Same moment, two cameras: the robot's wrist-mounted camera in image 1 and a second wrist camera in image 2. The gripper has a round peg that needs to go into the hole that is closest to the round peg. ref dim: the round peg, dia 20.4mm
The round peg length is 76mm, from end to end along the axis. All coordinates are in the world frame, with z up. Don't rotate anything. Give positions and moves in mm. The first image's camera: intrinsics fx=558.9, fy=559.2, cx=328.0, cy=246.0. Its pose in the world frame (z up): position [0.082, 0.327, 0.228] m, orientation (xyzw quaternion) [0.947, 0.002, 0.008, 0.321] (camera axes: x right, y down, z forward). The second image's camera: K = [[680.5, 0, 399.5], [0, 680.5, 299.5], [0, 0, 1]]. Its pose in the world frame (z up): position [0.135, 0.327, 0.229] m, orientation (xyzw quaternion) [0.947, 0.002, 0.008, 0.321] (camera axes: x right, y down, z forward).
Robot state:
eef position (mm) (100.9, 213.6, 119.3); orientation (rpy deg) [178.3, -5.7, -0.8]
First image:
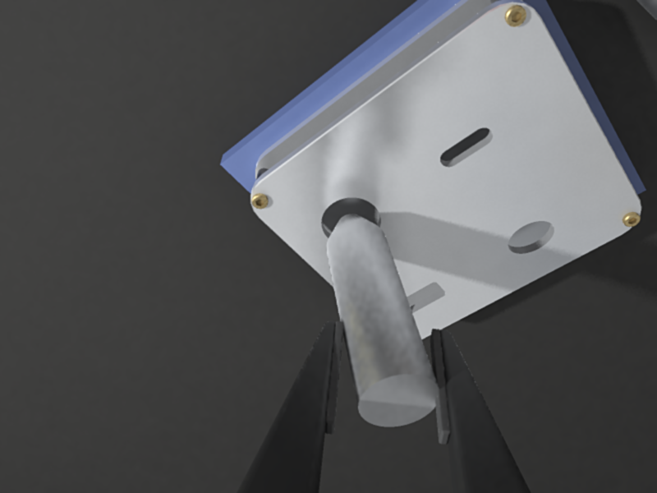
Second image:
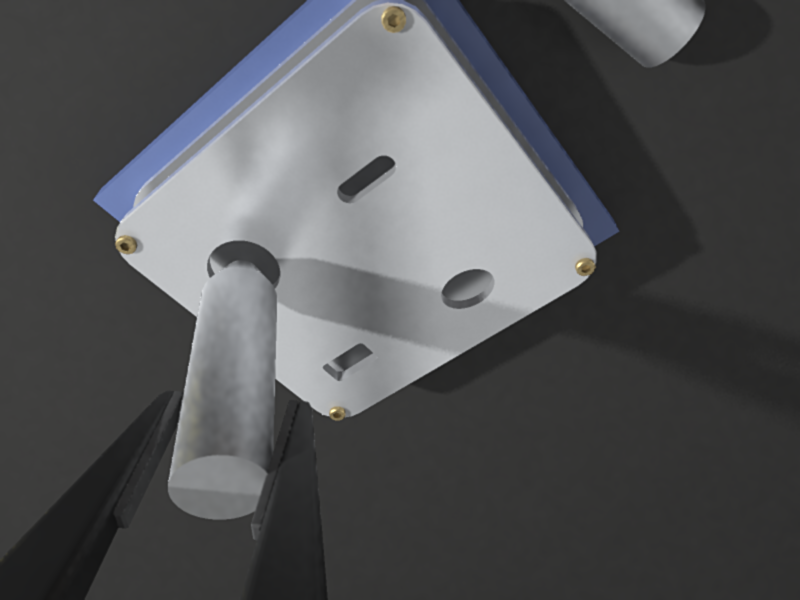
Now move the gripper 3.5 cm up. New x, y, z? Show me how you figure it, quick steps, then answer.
Now at (100.9, 213.6, 119.3)
Move by (0.0, 0.0, 35.0)
x: 100.9 + 0.0 = 100.9
y: 213.6 + 0.0 = 213.6
z: 119.3 + 35.0 = 154.3
So: (100.9, 213.6, 154.3)

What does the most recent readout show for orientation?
[178.3, -5.7, -0.8]
